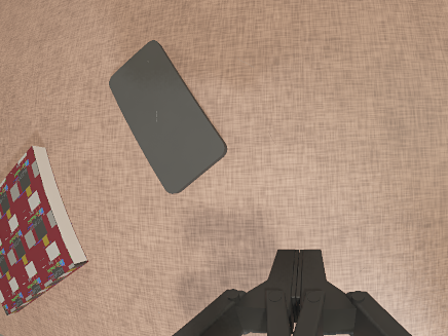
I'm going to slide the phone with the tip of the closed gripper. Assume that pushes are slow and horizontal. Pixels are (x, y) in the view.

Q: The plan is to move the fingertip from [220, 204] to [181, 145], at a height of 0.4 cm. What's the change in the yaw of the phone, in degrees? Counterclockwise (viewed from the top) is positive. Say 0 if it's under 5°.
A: 0
